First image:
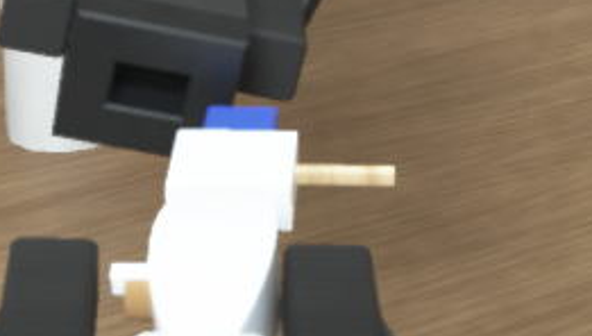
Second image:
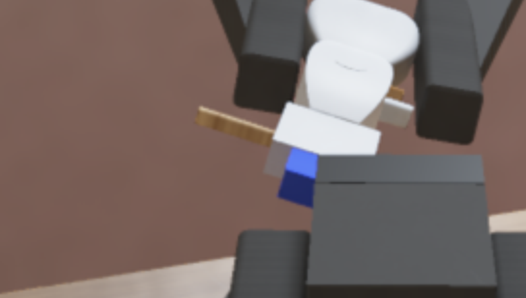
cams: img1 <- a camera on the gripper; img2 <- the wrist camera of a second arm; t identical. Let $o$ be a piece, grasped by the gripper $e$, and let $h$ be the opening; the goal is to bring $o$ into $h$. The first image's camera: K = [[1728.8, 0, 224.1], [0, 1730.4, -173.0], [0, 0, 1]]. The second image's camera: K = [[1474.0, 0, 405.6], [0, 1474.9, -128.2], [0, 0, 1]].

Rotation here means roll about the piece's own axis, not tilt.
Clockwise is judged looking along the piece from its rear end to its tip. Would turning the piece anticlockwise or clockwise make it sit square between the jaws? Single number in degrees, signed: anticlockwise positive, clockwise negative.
-6
